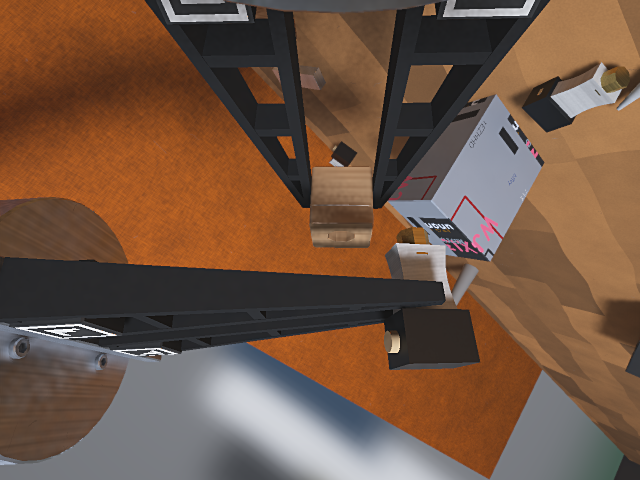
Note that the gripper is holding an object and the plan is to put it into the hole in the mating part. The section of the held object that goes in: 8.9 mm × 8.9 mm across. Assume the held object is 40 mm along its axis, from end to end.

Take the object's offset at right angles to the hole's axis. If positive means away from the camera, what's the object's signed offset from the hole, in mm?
-18 mm
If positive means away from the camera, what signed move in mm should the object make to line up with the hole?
+18 mm
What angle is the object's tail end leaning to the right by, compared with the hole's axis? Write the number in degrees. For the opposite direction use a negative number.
5
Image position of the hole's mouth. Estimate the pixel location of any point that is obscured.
x=341, y=236
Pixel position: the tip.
x=411, y=233
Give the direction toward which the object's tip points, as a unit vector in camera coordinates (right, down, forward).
[-0.04, -0.91, 0.42]
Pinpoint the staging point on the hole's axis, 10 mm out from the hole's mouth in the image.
x=340, y=261
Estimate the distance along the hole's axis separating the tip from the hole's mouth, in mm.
8 mm
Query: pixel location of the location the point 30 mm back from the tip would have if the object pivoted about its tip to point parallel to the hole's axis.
x=418, y=330
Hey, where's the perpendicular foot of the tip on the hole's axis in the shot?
x=340, y=255
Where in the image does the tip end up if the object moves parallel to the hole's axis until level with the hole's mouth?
x=410, y=212
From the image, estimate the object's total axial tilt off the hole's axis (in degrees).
5°
